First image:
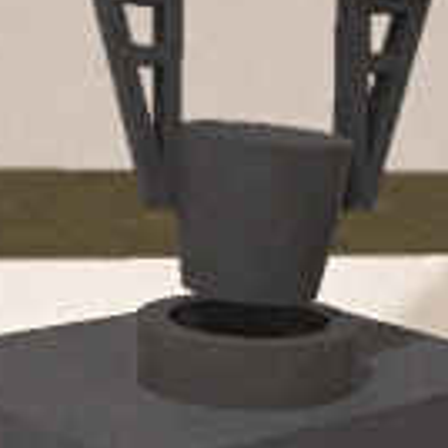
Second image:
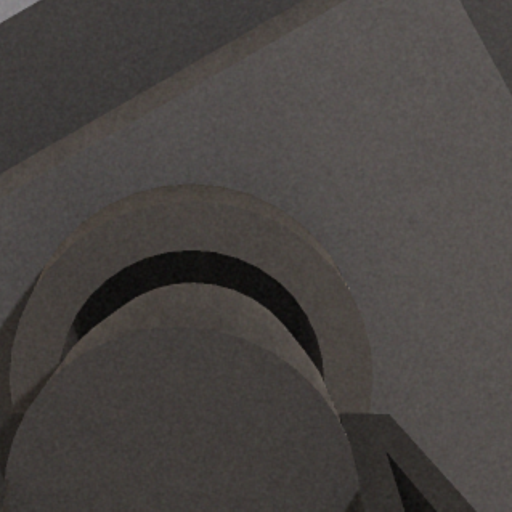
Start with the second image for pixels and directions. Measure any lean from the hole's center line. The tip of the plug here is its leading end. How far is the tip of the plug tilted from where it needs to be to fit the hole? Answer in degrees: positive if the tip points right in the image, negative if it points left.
+2.8°
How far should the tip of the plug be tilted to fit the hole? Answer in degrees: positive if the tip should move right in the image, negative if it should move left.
-2.8°
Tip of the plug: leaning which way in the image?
Right
